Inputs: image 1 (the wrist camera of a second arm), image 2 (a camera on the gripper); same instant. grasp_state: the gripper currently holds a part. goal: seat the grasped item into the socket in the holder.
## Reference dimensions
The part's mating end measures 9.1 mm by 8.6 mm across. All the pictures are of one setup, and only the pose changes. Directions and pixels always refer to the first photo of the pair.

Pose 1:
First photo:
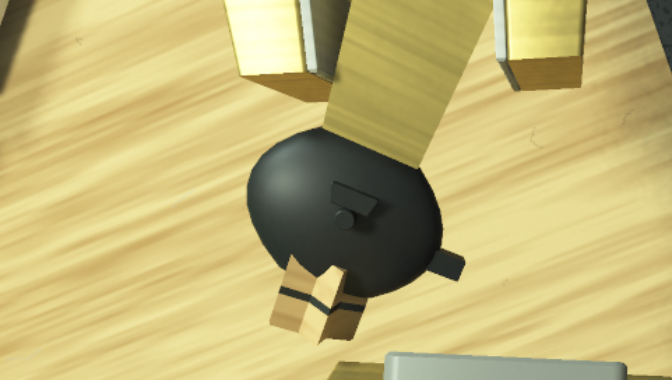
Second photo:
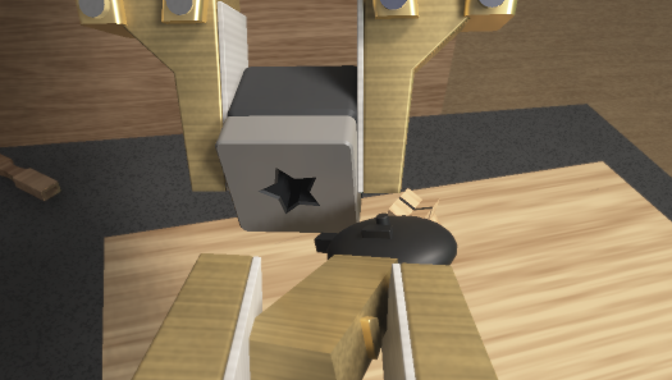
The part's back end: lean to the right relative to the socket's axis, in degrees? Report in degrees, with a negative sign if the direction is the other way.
+17
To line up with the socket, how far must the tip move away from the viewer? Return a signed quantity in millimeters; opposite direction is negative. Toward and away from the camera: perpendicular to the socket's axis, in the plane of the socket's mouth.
-6.1

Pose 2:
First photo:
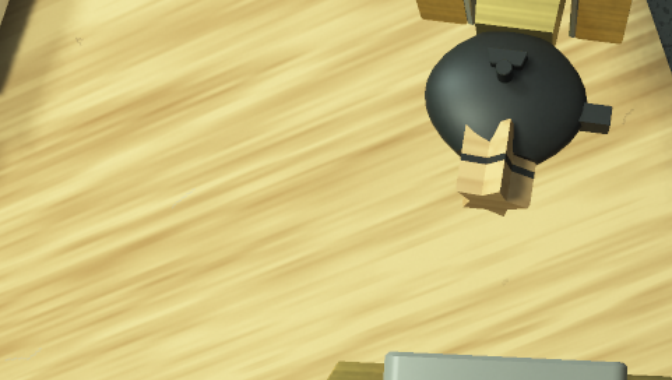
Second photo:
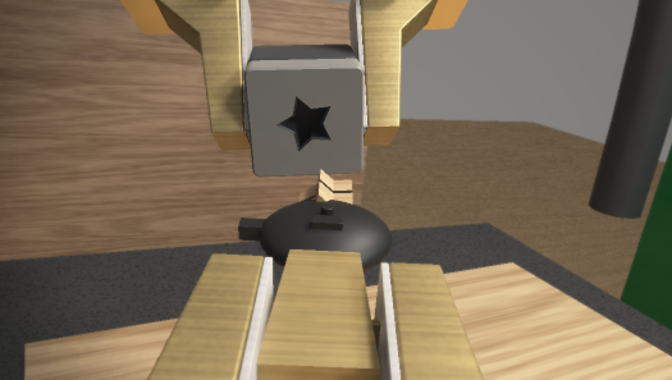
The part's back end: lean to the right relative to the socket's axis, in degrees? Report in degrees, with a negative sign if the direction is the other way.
+5
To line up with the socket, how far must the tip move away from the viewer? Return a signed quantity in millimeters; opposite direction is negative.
-6.2

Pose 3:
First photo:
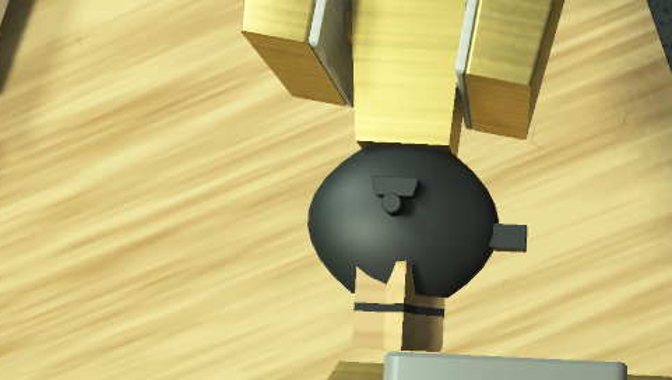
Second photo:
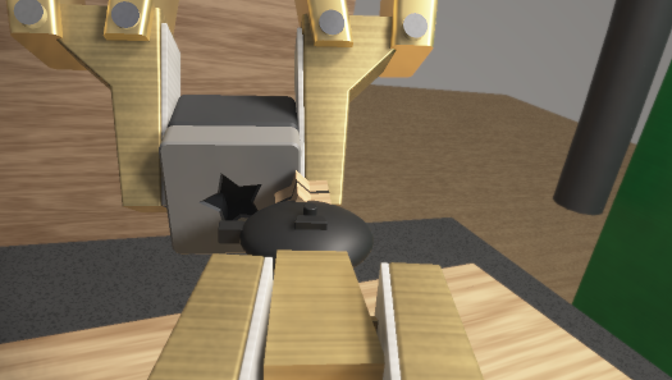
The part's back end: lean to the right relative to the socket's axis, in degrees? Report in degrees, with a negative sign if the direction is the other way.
0
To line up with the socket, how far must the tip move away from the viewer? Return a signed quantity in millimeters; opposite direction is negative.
+0.7

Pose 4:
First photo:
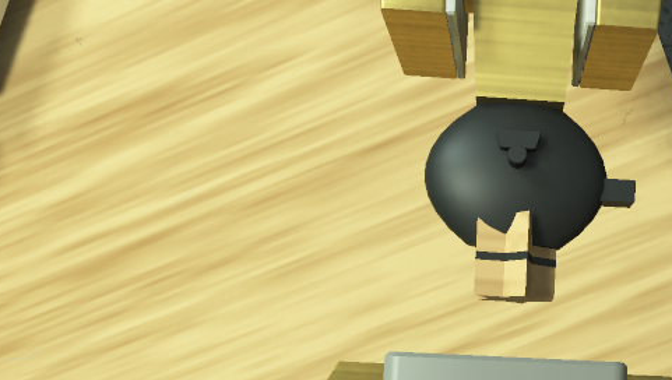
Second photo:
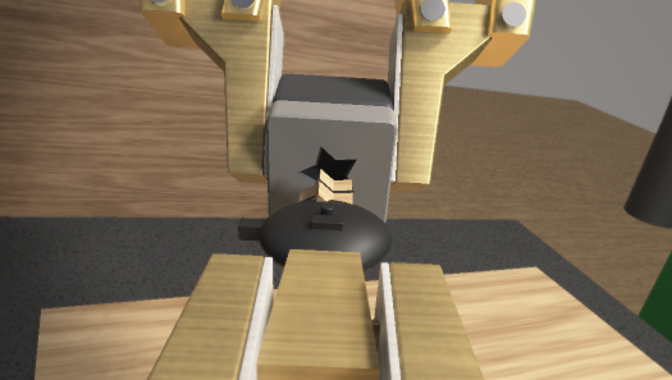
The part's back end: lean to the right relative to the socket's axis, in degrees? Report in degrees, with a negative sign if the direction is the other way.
0
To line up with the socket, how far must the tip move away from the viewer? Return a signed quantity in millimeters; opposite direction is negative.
0.0

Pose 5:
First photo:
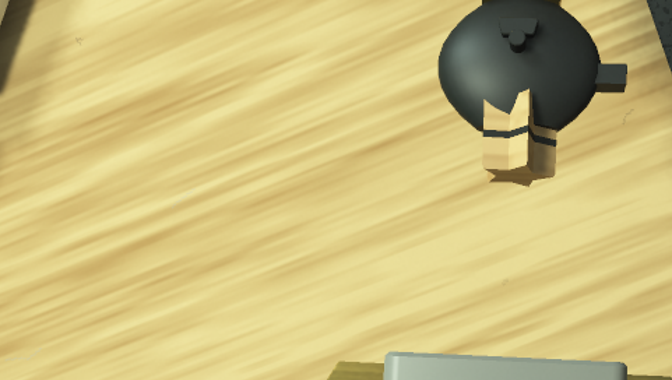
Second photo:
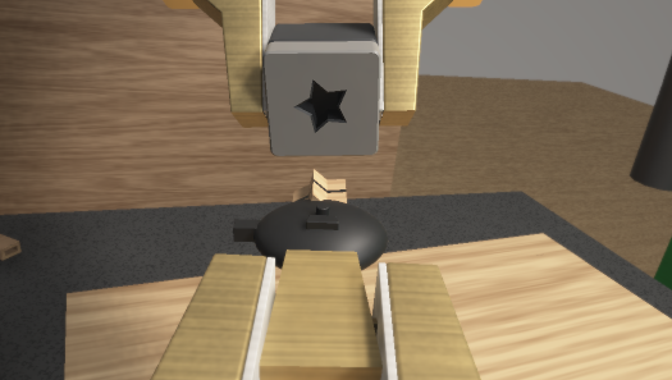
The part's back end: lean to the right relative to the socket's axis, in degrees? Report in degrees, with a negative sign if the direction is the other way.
-1
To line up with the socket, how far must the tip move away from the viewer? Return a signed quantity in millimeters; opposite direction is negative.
-6.7
